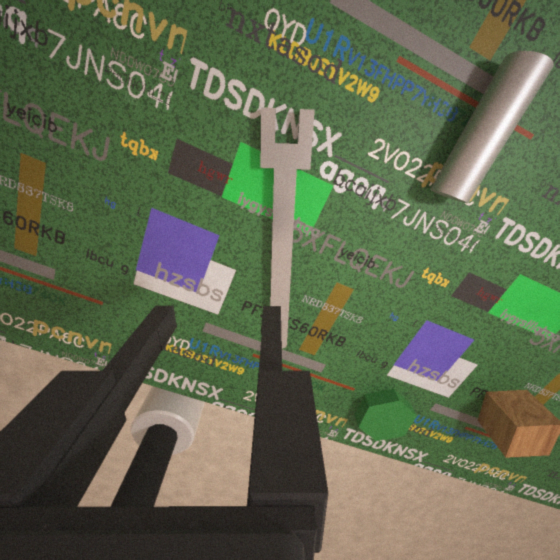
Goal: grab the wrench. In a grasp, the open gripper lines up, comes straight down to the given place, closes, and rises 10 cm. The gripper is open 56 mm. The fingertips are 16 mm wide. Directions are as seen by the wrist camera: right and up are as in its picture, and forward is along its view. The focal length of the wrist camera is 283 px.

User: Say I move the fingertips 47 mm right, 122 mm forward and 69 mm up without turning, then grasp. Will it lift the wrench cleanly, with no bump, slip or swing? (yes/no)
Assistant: yes

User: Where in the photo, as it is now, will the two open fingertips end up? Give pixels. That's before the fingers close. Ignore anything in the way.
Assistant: [261, 236] and [314, 236]

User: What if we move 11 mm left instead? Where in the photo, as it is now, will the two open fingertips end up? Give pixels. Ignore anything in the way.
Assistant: [158, 316] and [246, 316]

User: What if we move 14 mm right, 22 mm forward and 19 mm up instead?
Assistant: [206, 285] and [284, 285]

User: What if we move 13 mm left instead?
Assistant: [155, 316] and [243, 316]

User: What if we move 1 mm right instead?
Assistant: [177, 316] and [265, 316]
